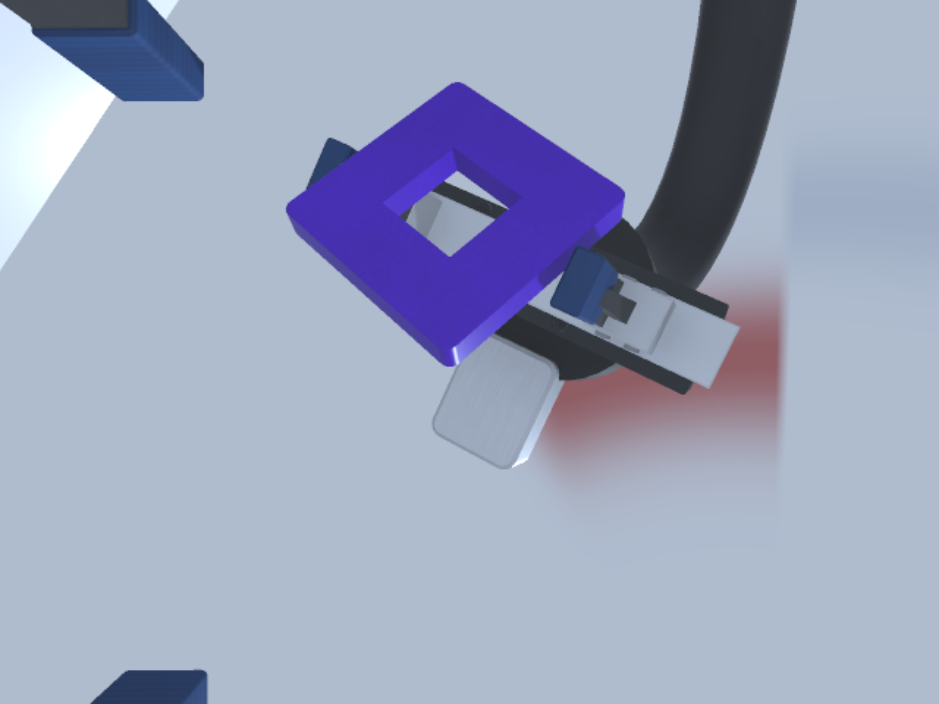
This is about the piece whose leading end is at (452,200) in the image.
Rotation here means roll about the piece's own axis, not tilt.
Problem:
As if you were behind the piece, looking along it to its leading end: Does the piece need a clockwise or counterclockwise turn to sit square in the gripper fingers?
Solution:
Clockwise
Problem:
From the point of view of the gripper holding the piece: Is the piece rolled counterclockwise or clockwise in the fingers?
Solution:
Counterclockwise
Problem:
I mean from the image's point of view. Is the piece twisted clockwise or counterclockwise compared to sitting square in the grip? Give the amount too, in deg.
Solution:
15 degrees clockwise
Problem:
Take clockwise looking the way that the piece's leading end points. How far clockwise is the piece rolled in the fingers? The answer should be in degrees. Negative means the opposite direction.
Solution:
-15
